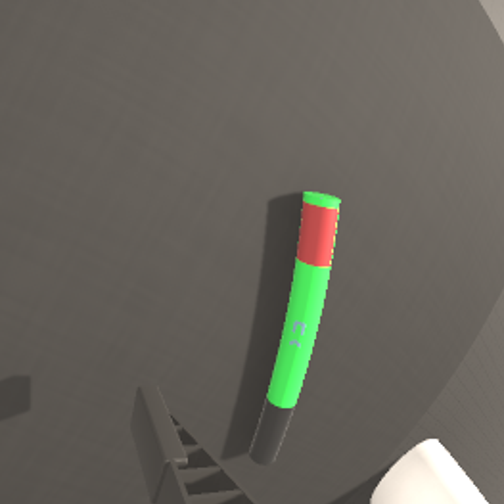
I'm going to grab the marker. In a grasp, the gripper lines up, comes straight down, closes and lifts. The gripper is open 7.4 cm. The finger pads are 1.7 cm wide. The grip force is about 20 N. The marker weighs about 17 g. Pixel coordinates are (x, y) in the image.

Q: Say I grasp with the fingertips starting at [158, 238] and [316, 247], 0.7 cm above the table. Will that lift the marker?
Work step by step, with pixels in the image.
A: Way in: a finger hits the marker at [325, 274].
Answer: No.
